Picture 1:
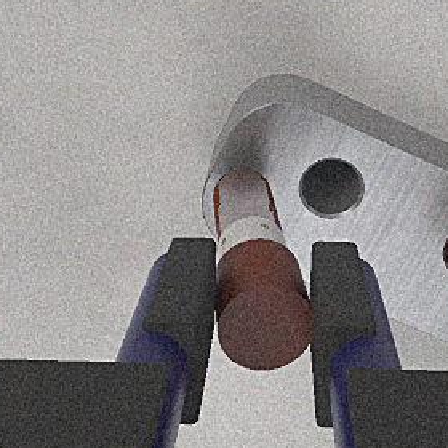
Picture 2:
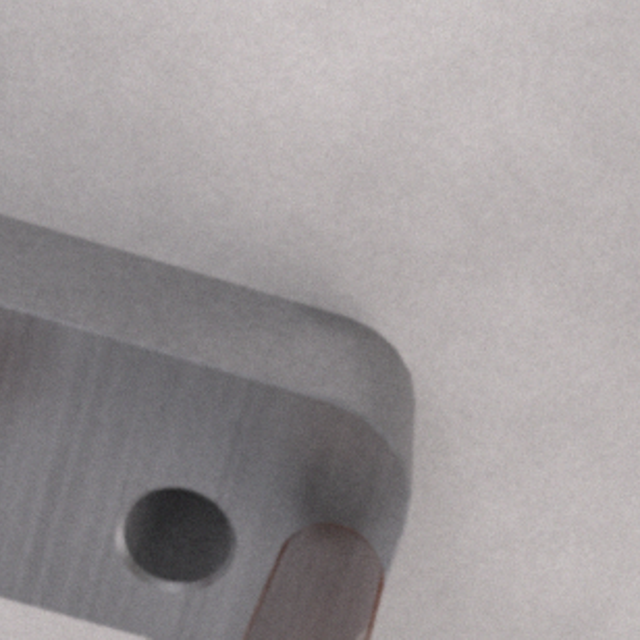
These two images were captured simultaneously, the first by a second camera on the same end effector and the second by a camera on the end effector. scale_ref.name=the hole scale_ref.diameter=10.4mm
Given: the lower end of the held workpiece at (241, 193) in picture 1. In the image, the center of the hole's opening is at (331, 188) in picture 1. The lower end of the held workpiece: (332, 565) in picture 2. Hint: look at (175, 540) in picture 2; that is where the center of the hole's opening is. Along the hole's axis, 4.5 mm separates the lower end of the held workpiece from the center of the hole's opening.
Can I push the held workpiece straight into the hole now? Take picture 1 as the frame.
Not yet. Swing the held workpiece's tail end 7 degrees to the left, pivoting on its leading end. Move the held workpiece 15 mm to the right and 1 mm away from the viewer. Then slide it straight in.
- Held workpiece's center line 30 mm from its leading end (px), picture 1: (259, 291)
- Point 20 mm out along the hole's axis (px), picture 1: (340, 244)
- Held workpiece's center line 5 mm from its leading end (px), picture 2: (318, 606)
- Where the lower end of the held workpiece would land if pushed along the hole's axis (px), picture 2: (337, 533)
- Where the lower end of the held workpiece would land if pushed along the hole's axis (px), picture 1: (243, 182)
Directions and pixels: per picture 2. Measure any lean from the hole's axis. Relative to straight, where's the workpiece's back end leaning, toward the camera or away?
It's leaning away from the camera.
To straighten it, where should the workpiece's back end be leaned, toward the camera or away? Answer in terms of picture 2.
It should be leaned toward the camera.
